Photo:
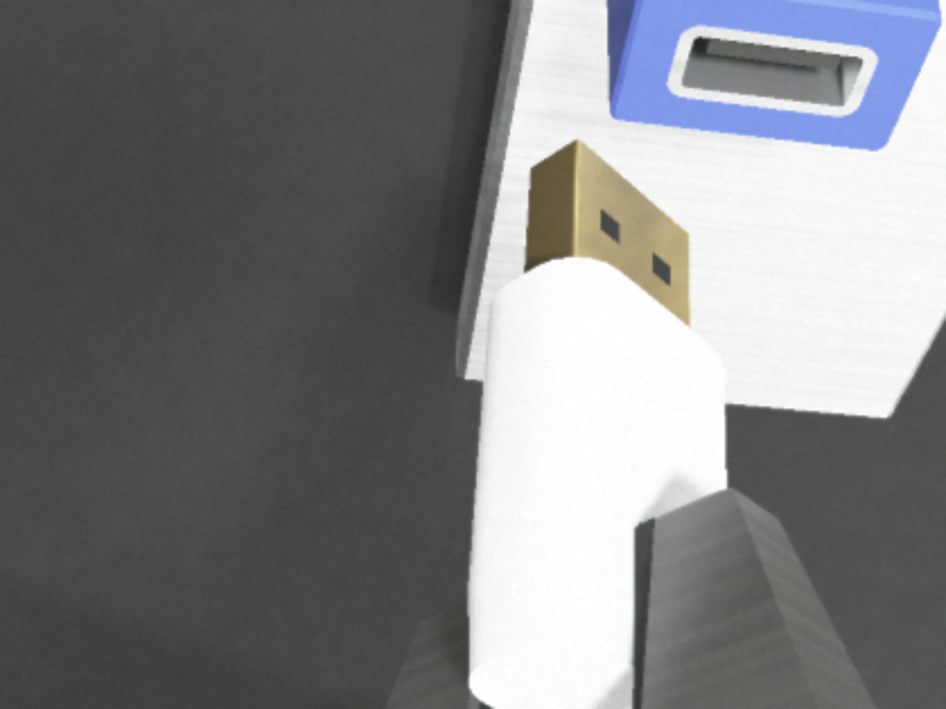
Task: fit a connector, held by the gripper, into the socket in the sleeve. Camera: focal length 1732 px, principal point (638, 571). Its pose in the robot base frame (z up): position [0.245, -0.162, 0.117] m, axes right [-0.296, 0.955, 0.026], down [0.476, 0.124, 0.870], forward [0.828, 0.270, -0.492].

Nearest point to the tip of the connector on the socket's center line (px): (781, 186)
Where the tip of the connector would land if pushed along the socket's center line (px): (609, 86)
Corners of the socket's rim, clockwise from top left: (694, 35), (865, 57), (845, 107), (679, 86)
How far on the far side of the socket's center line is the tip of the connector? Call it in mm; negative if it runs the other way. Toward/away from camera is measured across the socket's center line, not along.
0
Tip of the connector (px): (611, 200)
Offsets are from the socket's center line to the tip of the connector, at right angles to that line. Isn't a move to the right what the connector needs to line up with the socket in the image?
Yes
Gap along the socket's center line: 11 mm
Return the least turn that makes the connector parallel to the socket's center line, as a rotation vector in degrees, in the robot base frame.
[-3, 2, 0]
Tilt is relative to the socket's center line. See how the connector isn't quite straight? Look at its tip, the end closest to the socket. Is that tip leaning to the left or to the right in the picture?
Right
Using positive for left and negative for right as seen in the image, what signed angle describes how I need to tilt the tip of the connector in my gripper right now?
2°
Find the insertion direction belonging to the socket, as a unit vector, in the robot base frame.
[0.00, 0.00, -1.00]
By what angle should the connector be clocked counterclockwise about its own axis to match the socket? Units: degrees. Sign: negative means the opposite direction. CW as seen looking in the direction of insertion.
+39
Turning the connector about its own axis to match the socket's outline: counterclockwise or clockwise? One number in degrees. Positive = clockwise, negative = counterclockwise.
-39
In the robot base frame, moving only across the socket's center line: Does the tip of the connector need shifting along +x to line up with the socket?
No
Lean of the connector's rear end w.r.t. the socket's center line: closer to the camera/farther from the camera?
Closer
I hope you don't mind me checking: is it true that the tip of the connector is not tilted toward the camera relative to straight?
Yes
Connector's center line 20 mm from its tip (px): (605, 434)
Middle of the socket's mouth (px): (771, 72)
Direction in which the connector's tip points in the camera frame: [0.01, -0.85, 0.53]
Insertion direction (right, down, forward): [-0.03, -0.87, 0.49]
